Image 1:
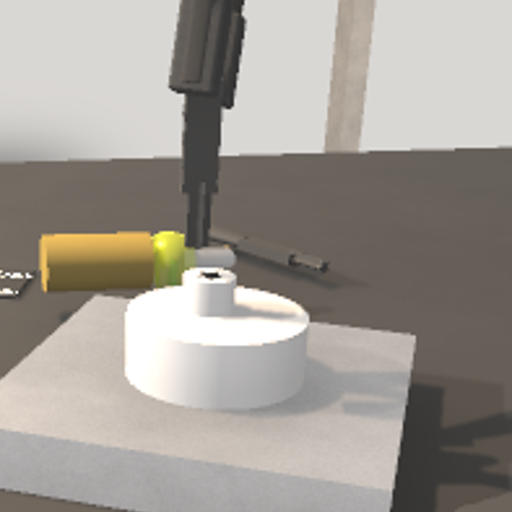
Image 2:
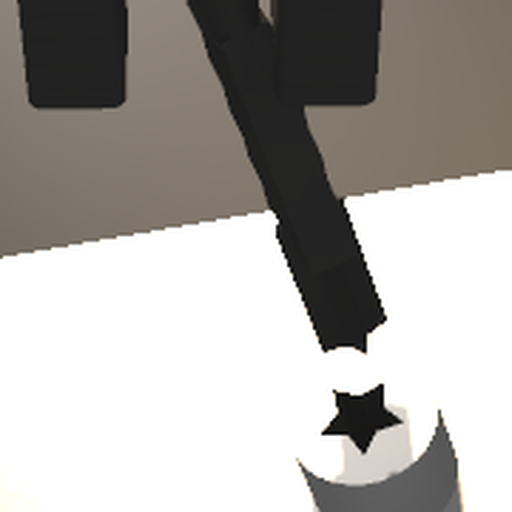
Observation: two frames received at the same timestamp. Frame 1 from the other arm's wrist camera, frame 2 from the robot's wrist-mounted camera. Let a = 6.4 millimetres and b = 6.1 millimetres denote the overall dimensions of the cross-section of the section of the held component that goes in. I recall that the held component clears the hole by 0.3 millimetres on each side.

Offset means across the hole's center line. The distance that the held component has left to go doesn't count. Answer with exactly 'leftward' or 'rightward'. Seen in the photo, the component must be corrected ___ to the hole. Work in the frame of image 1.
rightward
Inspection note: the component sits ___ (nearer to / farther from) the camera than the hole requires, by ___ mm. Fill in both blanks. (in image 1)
Farther from, 1.9 mm
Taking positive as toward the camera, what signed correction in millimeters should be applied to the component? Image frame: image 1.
+1.9 mm
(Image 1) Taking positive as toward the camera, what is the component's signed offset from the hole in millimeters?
-1.9 mm
